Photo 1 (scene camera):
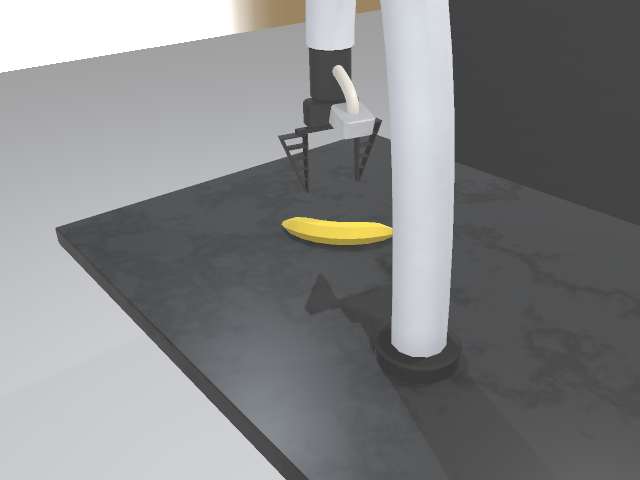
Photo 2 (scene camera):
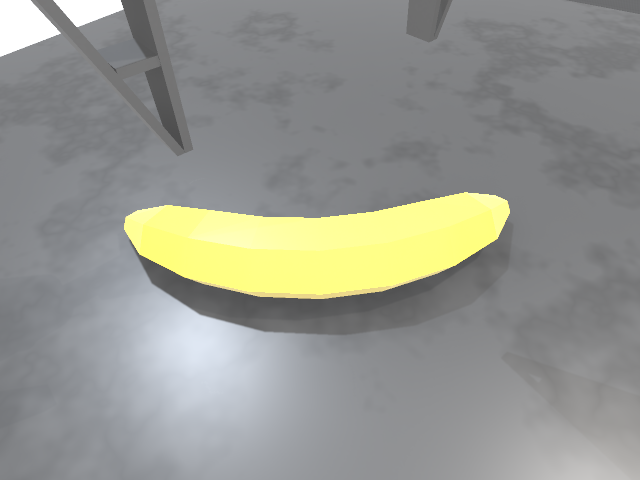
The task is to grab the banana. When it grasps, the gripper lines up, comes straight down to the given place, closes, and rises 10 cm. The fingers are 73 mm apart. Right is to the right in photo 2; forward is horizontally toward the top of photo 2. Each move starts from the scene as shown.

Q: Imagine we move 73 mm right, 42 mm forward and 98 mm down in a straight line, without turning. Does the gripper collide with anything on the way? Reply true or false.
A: true

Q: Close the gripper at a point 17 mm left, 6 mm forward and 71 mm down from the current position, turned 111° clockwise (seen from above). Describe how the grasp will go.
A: It slips out of the fingers as they lift.

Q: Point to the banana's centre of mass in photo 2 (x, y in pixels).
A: (318, 245)

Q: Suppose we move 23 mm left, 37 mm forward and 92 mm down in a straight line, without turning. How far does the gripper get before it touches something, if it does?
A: About 74 mm

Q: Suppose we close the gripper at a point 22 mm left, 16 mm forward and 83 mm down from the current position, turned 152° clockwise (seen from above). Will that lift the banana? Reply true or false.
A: true
